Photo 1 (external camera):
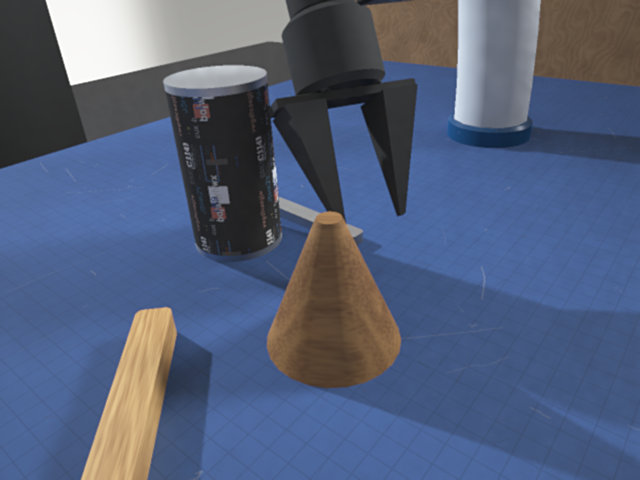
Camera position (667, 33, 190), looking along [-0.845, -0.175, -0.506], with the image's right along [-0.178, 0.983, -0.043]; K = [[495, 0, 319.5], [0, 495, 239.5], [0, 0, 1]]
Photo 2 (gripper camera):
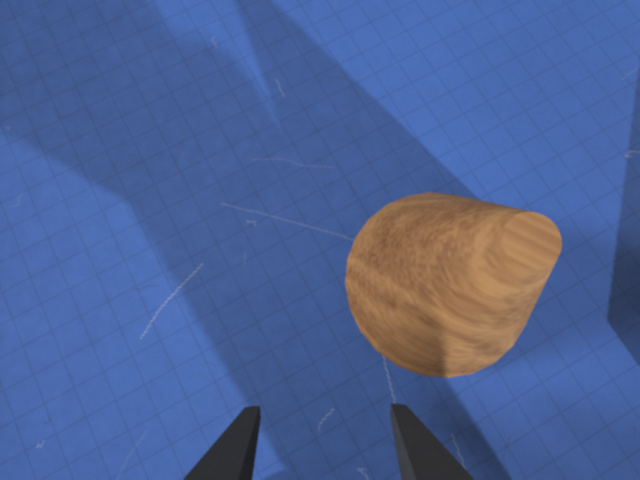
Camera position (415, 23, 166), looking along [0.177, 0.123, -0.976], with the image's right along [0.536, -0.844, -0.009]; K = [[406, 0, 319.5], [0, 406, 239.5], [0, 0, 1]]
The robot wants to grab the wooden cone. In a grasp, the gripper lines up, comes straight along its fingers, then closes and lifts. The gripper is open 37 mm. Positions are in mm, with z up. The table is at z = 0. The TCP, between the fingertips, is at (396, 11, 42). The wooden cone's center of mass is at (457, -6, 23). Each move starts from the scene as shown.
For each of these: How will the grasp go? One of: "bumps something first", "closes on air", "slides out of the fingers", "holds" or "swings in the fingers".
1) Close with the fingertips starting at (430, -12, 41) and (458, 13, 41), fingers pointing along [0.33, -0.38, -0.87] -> bumps something first
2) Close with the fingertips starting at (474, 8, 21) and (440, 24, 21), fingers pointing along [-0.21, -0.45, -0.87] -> bumps something first
